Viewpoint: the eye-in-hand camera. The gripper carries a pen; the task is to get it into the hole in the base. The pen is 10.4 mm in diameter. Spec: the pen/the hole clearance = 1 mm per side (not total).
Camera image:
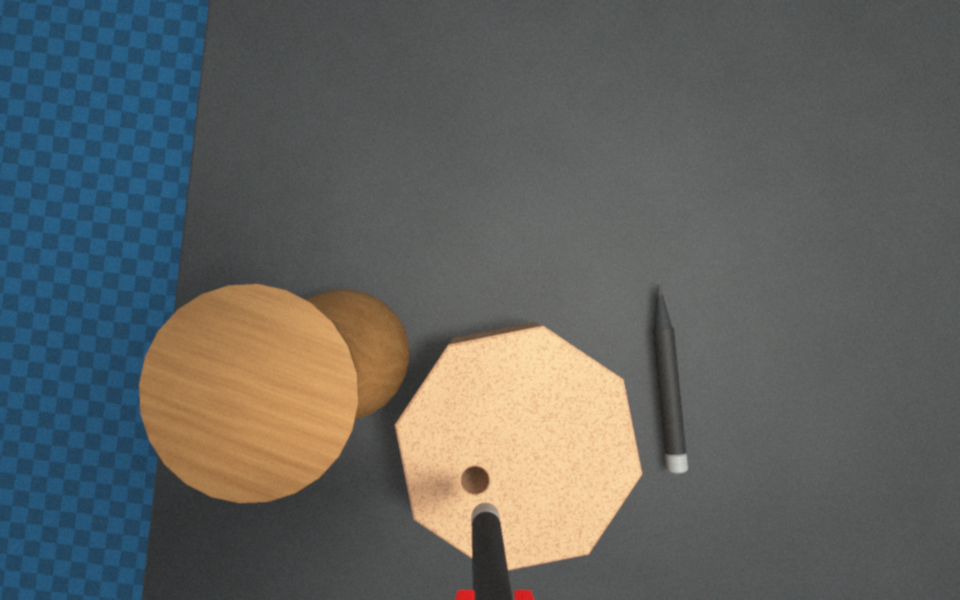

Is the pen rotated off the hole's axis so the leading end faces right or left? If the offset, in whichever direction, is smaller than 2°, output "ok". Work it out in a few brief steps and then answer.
Leading end at [485, 515]
50 mm back along its center line: [491, 586]
If it were straight, that would be at [486, 586]
The difference has a component of 4.7 px right
At about 3.63 px/mm, that's 4.7 / 3.63 = 1.3 mm
Its rear end leans asin(1.3 / 50) = 1° that way, so its leading end points left
Answer: ok
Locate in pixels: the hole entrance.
[474, 480]
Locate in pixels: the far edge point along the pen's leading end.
[485, 527]
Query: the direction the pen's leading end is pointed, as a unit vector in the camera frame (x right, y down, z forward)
[-0.03, 0.00, 1.00]
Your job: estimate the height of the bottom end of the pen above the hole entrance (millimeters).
41.6 mm
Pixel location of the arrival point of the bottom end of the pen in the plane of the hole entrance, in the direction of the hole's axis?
[484, 478]
